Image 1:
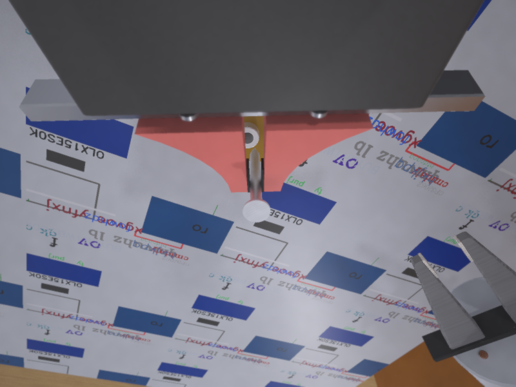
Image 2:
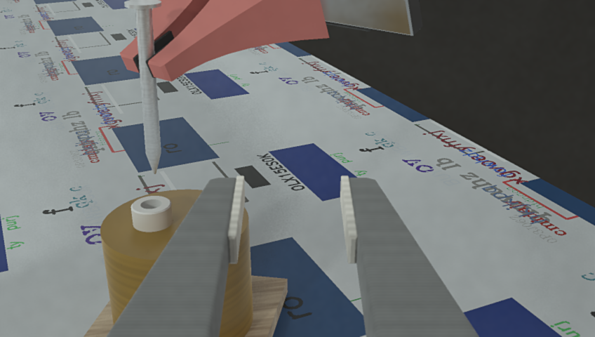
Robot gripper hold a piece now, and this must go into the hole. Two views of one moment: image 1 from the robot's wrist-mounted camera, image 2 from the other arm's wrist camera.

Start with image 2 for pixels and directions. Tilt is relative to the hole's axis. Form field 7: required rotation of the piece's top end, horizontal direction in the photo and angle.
Left, 2°

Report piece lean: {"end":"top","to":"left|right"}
{"end":"top","to":"right"}

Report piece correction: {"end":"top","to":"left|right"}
{"end":"top","to":"left"}

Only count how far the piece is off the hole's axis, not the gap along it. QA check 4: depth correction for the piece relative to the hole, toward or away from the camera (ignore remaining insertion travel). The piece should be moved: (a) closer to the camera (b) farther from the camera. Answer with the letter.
b

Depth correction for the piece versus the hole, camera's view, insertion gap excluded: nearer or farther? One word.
farther

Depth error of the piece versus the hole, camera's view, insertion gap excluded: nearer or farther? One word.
nearer

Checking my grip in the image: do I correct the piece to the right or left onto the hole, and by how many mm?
Left, 2.1 mm

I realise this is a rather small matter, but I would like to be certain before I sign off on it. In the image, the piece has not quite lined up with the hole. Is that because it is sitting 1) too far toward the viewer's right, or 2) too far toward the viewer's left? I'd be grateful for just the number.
1

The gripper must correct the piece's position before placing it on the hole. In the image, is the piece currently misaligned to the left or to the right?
To the right
